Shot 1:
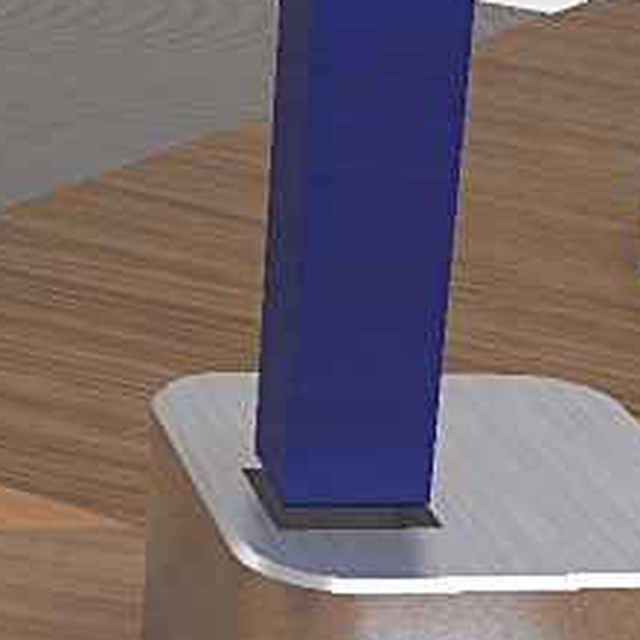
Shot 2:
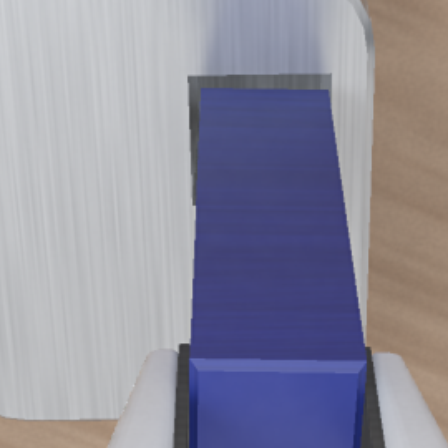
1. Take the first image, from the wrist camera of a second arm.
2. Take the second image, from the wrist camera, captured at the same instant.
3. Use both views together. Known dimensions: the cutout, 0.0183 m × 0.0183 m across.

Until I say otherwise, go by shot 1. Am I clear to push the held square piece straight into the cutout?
Not yet. Turn the held square piece 2° counterclockwise, as seen from its rear end. Then push it straight in.
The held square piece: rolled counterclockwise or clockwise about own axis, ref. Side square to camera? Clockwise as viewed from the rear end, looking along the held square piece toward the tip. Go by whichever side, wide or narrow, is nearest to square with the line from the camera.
Counterclockwise
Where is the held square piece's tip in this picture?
(340, 483)
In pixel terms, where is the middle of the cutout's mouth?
(340, 498)
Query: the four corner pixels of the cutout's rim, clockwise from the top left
(240, 468), (398, 468), (444, 528), (277, 530)
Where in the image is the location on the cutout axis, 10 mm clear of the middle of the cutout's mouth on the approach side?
(348, 411)
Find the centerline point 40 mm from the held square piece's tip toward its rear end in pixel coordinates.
(366, 117)
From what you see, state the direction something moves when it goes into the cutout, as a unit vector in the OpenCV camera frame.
[-0.13, 0.90, 0.41]
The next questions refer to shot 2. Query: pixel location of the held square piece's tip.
(262, 144)
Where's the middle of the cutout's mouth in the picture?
(260, 141)
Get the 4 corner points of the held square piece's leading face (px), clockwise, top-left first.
(207, 91), (321, 93), (316, 196), (206, 194)
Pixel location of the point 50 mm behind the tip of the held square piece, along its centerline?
(271, 350)
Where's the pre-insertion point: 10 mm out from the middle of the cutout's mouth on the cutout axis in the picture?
(261, 174)
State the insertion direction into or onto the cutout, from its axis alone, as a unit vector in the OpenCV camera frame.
[0.02, -0.53, 0.85]
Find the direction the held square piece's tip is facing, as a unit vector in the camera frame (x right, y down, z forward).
[0.01, -0.53, 0.85]
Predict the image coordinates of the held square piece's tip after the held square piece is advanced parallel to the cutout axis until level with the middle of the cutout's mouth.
(262, 139)
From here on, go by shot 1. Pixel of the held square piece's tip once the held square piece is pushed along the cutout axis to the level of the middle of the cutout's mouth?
(338, 498)
